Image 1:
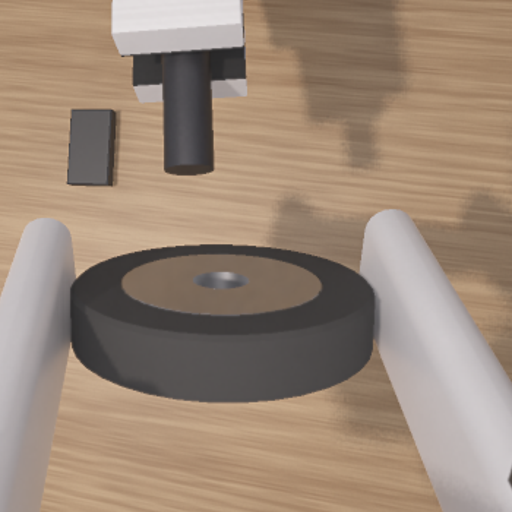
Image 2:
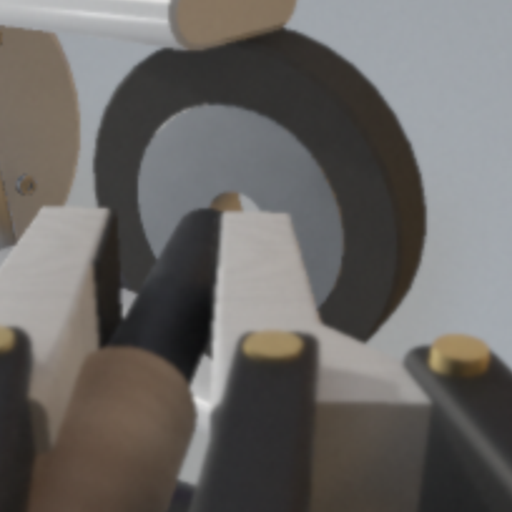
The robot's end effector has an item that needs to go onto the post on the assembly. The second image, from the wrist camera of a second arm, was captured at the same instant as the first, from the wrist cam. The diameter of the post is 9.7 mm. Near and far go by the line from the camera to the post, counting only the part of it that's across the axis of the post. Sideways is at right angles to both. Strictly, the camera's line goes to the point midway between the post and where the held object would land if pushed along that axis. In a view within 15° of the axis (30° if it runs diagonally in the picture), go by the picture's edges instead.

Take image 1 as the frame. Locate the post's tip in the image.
[189, 170]

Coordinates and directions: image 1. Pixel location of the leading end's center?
[220, 280]

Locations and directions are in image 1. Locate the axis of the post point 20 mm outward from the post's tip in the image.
[192, 274]

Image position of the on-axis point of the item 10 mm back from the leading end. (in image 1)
[220, 331]

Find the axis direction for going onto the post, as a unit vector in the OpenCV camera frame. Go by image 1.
[-0.03, -0.98, 0.20]

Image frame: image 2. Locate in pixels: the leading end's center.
[236, 224]

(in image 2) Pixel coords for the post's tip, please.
[209, 242]

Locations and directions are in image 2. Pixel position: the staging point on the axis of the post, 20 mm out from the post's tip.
[232, 193]

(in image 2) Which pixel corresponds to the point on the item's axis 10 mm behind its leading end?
[266, 201]

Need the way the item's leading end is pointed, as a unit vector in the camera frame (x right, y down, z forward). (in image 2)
[-0.45, 0.52, -0.73]

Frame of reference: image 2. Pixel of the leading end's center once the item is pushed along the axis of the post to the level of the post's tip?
[212, 278]

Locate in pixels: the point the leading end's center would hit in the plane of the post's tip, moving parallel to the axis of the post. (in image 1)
[216, 169]

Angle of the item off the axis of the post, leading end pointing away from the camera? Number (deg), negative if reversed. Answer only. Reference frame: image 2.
12

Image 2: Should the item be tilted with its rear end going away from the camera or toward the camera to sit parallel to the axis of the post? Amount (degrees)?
Away, 12°

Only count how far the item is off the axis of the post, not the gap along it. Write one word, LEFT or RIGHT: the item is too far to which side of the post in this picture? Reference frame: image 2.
RIGHT

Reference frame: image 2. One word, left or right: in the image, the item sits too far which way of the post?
right

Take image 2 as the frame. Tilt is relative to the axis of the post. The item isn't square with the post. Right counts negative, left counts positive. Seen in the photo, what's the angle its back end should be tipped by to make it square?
17°

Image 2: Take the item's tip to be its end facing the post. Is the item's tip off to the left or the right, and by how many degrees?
The left, 17°

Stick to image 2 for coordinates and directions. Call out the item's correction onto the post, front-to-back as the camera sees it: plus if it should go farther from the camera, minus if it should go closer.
-4.7 mm

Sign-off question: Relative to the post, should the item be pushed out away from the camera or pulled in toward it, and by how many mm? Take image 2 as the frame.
In toward the camera, 4.7 mm
